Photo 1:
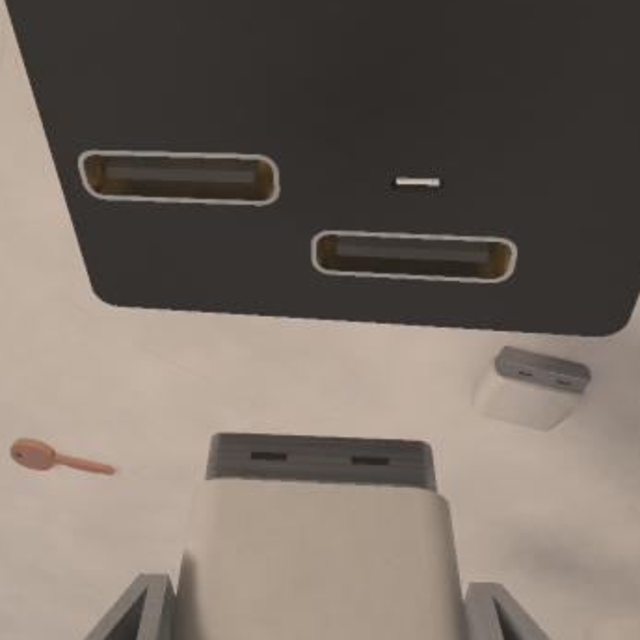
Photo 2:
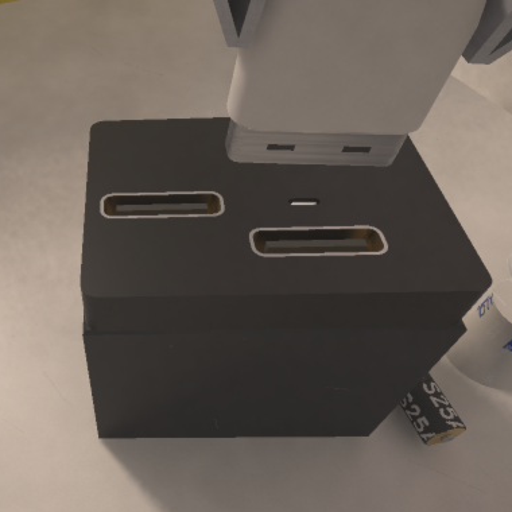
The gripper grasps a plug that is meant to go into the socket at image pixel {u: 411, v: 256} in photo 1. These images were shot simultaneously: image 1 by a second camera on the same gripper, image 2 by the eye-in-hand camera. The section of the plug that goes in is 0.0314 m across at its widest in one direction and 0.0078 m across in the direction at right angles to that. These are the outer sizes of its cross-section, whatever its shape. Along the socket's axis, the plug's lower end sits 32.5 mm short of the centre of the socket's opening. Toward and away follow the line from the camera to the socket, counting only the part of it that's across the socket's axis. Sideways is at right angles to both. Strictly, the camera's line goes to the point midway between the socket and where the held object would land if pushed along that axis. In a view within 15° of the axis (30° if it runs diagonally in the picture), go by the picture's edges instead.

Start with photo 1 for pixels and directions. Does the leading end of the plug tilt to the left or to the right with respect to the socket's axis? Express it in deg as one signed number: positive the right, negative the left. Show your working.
Leading end at (319, 450)
20 mm back along its center line: (317, 599)
If it were straight, that would be at (307, 598)
The difference has a component of 9.8 px to the right
At about 8.27 px/mm, that's 9.8 / 8.27 = 1.2 mm
Its rear end leans asin(1.2 / 20) = 3° that way, so its leading end points to the left
Answer: -3
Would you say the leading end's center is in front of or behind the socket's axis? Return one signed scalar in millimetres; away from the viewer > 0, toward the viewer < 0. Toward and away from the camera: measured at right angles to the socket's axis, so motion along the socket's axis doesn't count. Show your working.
Photo 1: leading end at (319, 450), socket at (411, 256)
Photo 2: leading end at (307, 153), socket at (317, 241)
Let g be the gap along the axis, d the offset away from photo 1's camera, and s the offset to the right in photo 1
s ≈ -13.5 mm
In photo 1 it looks 27.5 mm out along the axis: 0.68 g + 0.73 d + 0.06 s = 27.5
In photo 2 it looks 15.1 mm out along the axis: 0.75 g - 0.58 d + 0.32 s = 15.1
Solving: g = 32.5 mm, d = 8.5 mm
Answer: 8.5
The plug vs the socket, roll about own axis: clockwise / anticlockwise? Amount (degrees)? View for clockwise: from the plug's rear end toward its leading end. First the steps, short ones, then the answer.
Across its leading end, its midline runs from (212, 445) to (430, 455)
Matched to the socket, that would run from (212, 446) to (430, 455)
So it's rolled about 0°
Answer: 0°
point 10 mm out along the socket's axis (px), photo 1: (413, 299)
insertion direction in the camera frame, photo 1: [0.15, -0.61, 0.78]
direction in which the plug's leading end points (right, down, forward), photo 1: [0.09, -0.61, 0.79]
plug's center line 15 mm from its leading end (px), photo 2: (337, 75)
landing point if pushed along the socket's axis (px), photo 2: (270, 267)
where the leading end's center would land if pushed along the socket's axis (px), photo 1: (332, 288)
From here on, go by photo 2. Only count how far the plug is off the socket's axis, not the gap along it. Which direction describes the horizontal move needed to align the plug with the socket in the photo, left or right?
Right
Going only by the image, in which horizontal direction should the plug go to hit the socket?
Rightward
